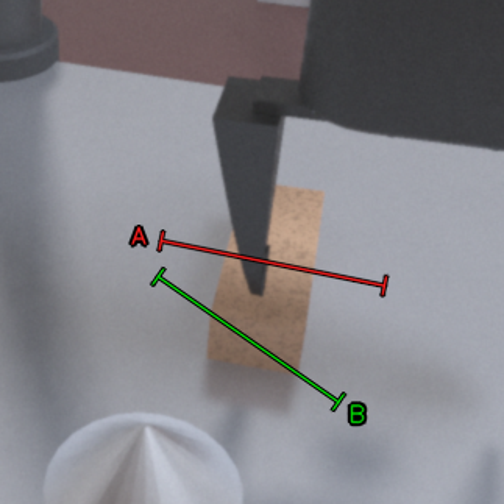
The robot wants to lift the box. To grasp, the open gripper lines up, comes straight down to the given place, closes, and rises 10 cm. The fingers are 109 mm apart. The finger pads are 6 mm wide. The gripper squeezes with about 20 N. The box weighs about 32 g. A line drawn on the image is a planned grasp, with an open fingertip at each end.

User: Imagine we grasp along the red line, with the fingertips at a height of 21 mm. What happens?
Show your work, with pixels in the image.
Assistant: Open fingertips: [161, 240] and [384, 285]
Way in: clear.
The fingers overlap it by 7 mm from their tips.
Width at the pads: 41 mm
Once gripped, the pads press on it head-on.
Weight: about 32 g
Center of mass: [269, 269], 4 mm horizontally from the middle of where it's gripped
The pads can hold that.
Answer: It's held firmly, and lifts cleanly.
